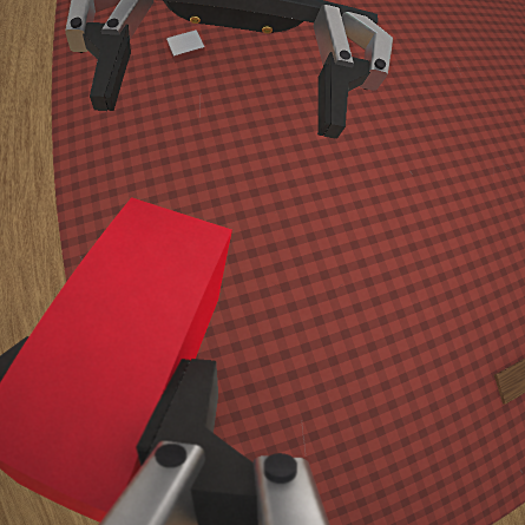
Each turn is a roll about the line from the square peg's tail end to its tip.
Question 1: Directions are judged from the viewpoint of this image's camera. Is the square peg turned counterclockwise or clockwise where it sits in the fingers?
Clockwise
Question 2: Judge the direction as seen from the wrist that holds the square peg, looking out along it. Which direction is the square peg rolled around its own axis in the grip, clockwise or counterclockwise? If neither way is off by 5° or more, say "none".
Clockwise
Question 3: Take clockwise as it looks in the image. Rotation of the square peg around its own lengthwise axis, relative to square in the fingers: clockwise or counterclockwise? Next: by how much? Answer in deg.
Clockwise, 14°
